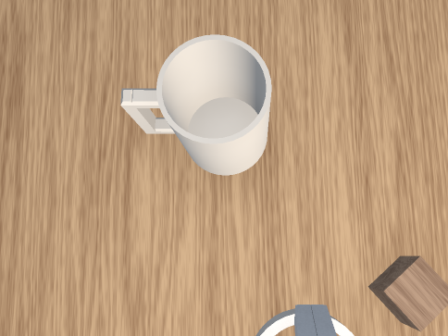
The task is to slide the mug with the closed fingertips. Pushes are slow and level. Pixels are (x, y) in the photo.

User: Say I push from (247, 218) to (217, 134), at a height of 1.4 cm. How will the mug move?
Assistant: It slides along with almost no turn.
